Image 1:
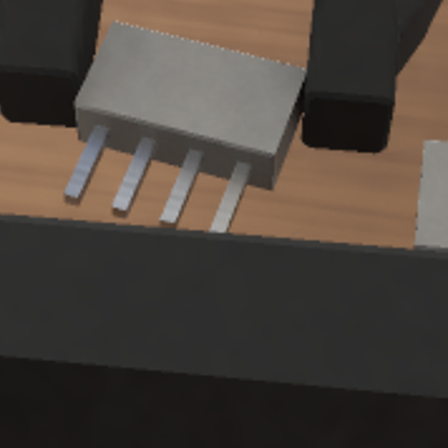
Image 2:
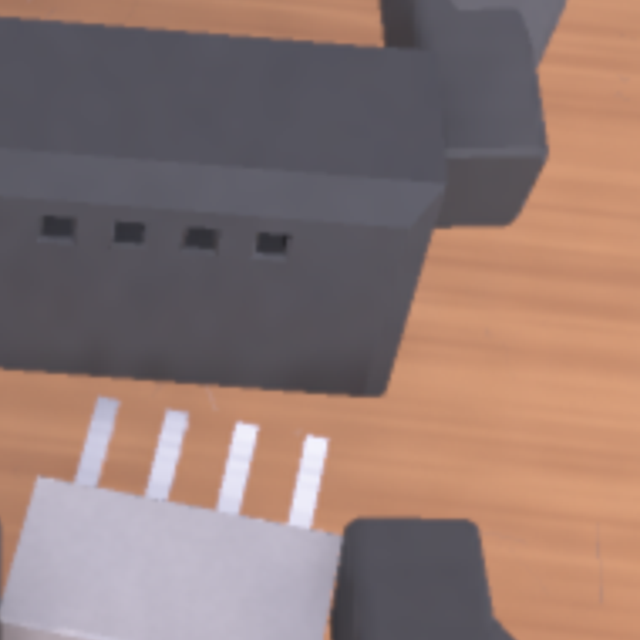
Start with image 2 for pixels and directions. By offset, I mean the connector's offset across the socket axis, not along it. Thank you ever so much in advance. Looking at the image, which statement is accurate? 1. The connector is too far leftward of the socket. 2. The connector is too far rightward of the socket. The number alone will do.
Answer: 2
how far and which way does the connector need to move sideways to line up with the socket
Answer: 4 mm left
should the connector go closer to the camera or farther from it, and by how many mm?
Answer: closer to the camera, 10 mm
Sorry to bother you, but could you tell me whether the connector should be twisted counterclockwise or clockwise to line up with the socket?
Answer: Clockwise
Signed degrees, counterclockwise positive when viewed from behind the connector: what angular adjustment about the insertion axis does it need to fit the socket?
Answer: -2.7
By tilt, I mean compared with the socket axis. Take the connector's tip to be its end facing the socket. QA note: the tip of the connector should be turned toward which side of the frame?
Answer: Left
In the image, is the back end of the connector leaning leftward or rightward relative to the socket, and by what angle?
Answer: Leftward, 10.2°
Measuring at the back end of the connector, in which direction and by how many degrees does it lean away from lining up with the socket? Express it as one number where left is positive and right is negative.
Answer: +10.2°
